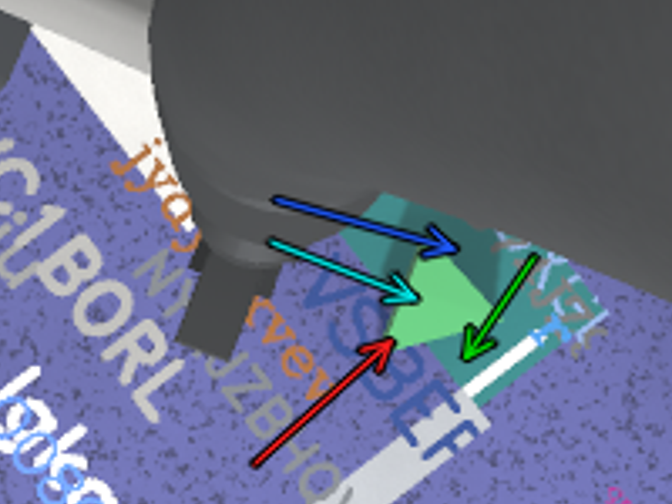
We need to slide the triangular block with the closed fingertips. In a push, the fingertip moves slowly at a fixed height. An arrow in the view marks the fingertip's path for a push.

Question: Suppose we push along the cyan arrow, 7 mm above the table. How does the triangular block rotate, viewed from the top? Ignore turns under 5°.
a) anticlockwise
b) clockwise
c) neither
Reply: c
